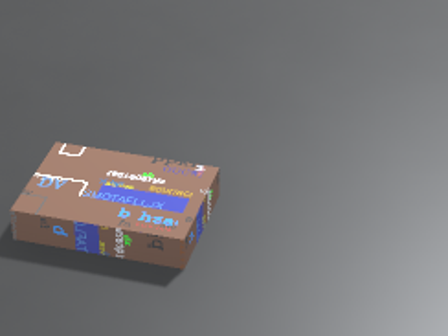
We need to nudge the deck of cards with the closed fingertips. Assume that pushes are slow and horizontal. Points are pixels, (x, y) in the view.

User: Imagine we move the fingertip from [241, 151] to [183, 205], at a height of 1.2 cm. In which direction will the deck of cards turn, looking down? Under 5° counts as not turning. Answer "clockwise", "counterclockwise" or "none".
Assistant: clockwise
